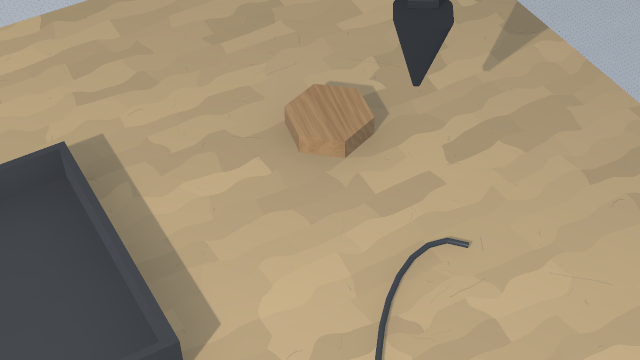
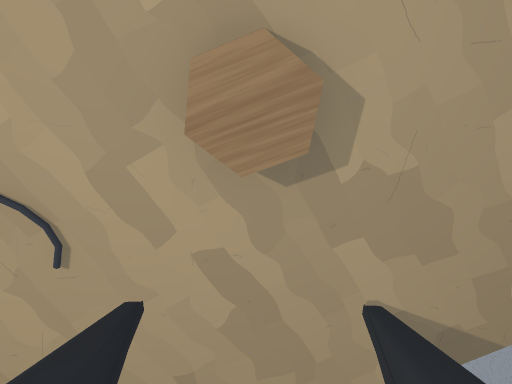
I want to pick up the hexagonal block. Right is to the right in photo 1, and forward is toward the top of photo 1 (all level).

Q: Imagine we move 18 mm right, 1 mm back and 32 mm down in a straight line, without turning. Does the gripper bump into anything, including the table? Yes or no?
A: No
